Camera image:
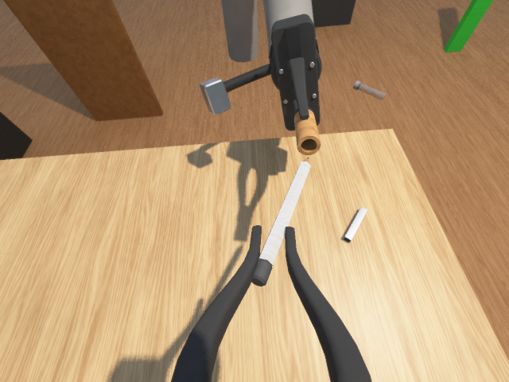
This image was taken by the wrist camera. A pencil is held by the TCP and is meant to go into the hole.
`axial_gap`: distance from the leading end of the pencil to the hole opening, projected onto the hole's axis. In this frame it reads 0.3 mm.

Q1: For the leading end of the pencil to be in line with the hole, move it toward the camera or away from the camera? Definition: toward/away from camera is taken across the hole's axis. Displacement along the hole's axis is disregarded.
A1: toward
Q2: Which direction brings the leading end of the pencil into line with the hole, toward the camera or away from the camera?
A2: toward
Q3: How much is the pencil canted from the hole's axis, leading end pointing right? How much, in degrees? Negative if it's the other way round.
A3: 18
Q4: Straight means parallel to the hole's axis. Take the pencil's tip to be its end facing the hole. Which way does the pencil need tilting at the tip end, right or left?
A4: Left
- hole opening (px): (308, 145)
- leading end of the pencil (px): (308, 157)
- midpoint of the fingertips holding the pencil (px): (273, 229)
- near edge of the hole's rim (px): (307, 139)
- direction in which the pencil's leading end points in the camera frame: [0.38, -0.64, 0.67]
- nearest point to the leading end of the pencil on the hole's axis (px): (308, 146)
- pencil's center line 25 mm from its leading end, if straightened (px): (311, 178)
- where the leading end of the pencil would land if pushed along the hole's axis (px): (308, 157)
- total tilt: 18 degrees
